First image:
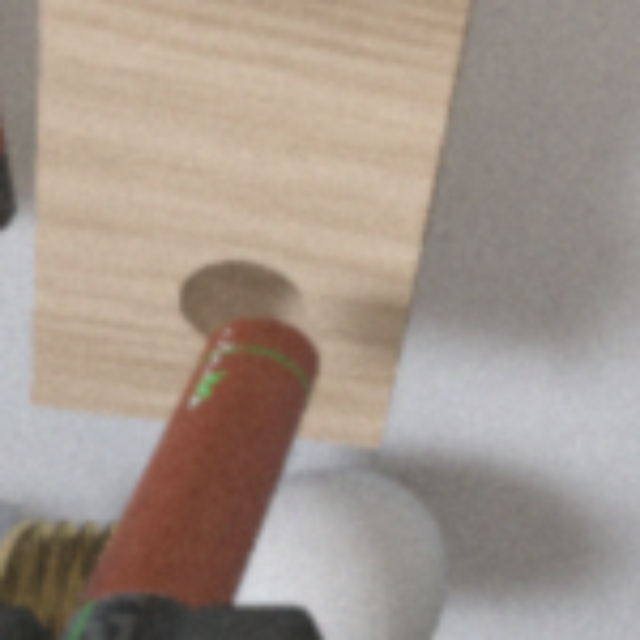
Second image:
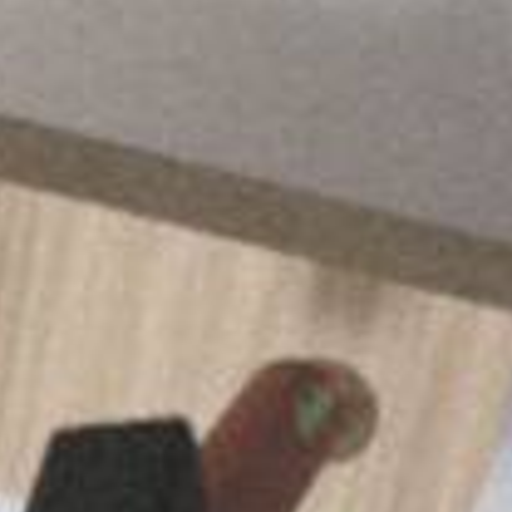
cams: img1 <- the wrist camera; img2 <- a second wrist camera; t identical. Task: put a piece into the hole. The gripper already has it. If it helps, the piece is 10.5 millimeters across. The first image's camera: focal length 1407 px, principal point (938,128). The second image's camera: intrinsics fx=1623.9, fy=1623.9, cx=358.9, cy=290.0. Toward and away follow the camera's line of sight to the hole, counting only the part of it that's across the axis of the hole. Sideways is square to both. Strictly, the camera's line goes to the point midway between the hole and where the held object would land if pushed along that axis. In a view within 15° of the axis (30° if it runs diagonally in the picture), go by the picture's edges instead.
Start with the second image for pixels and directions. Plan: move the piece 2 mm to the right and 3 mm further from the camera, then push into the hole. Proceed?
No. Tilt the piece's back end 4° to the right and 3° nearer to the camera, pivoting on its tip. Then make that move, and push it straight in.
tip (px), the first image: (263,358)
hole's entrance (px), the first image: (243,306)
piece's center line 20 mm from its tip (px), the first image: (200,506)
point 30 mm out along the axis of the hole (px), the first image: (152,542)
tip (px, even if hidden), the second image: (295,407)
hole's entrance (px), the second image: (321,412)
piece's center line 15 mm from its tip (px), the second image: (251,471)
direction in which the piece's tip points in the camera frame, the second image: [0.22, -0.31, 0.92]
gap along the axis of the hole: 9 mm
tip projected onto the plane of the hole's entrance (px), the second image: (311,374)
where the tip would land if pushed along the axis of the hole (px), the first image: (284,298)

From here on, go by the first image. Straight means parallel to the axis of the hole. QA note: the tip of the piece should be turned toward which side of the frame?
Left

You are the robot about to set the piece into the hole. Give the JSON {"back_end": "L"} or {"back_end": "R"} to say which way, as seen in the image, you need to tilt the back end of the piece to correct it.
{"back_end": "R"}
